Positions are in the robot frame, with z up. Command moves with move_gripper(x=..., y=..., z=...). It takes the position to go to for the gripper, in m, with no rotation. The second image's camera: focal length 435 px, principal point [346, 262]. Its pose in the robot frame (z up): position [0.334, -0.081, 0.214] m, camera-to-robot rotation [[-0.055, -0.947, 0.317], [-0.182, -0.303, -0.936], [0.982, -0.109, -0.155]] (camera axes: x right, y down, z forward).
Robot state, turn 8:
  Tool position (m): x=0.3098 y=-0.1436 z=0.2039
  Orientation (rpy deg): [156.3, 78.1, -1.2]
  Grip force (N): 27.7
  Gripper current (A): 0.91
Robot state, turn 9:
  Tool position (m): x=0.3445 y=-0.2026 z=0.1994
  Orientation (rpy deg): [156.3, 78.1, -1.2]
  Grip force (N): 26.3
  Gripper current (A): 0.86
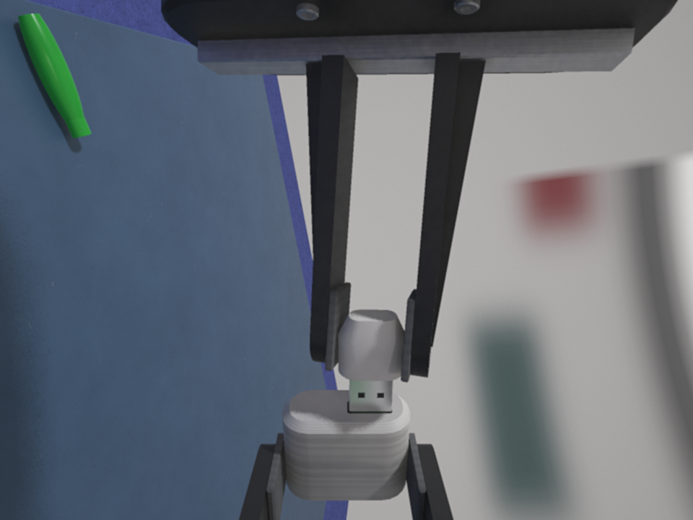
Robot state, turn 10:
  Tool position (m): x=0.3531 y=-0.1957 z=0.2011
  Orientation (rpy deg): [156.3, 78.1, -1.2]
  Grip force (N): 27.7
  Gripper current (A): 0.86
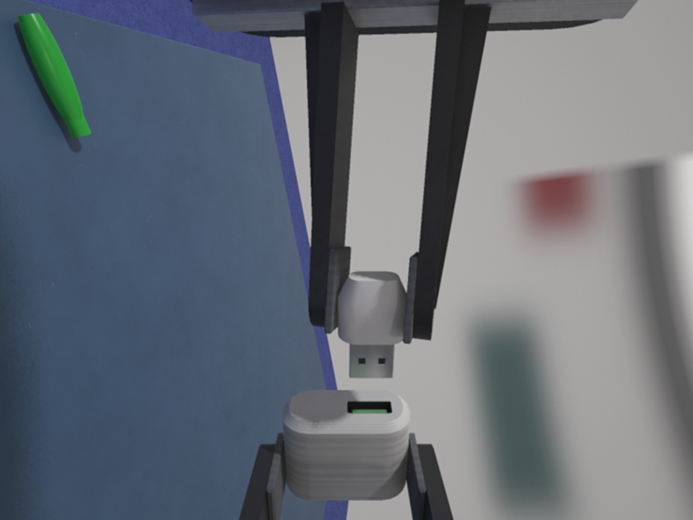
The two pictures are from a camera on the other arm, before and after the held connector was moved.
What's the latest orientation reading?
[156.3, 78.1, -1.2]

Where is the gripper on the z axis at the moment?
0.2011 m

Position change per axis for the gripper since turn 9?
x=0.0086 y=0.0069 z=0.0017
